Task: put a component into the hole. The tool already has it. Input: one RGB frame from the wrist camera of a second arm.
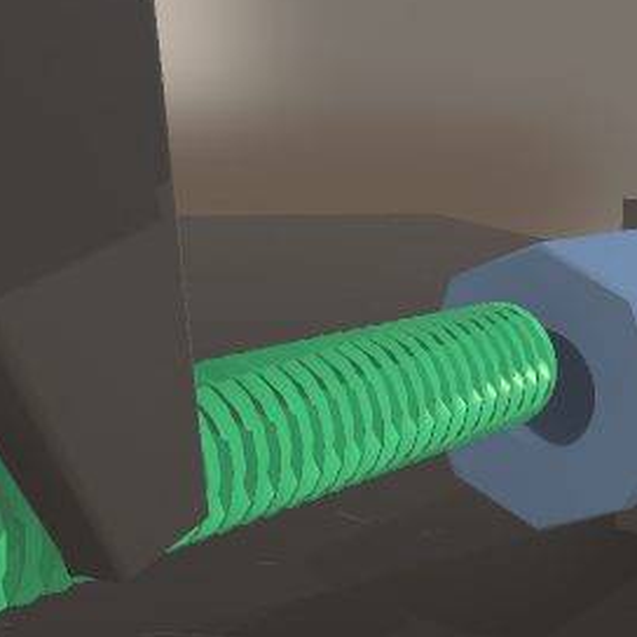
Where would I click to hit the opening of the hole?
[540, 389]
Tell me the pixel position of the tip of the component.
[507, 362]
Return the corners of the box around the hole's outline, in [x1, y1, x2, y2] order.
[488, 327, 594, 450]
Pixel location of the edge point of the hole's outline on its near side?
[591, 374]
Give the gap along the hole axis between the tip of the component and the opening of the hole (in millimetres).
9 mm
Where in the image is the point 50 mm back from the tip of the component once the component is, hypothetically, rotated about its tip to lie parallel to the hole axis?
[279, 427]
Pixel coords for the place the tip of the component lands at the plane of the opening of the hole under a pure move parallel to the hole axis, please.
[536, 353]
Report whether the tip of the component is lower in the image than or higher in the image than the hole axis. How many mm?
Higher, 6 mm
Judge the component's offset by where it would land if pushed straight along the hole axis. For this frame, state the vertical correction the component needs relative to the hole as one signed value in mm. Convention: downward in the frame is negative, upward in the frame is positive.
-6 mm
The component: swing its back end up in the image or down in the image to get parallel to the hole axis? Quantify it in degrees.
0°
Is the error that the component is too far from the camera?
No
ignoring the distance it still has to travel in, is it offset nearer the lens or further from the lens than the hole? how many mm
nearer the lens, 2 mm
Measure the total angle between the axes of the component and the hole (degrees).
0°
